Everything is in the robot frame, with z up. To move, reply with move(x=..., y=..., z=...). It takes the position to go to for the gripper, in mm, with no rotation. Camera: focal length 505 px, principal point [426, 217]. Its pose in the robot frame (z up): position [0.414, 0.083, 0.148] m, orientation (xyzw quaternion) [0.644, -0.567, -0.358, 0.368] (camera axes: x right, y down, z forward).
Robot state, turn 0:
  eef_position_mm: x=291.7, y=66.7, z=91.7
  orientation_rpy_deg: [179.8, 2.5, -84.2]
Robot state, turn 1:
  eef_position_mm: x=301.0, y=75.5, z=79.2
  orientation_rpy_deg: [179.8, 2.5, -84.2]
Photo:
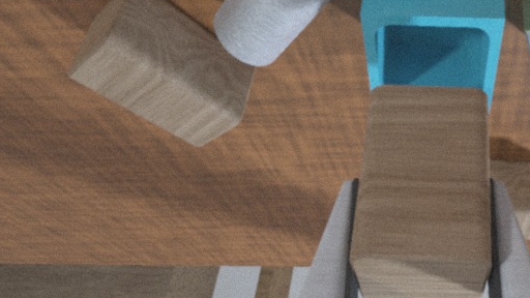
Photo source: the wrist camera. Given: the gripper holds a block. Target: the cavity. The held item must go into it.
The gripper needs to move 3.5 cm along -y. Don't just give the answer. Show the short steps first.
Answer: Now at x=301.0, y=75.5, z=79.2
Move by x=0.0, y=-35.0, z=0.0
x: 301.0 + 0.0 = 301.0
y: 75.5 - 35.0 = 40.5
z: 79.2 + 0.0 = 79.2
Final answer: move(x=301.0, y=40.5, z=79.2)
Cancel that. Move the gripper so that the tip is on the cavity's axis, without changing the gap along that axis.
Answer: move(x=300.8, y=75.5, z=79.2)
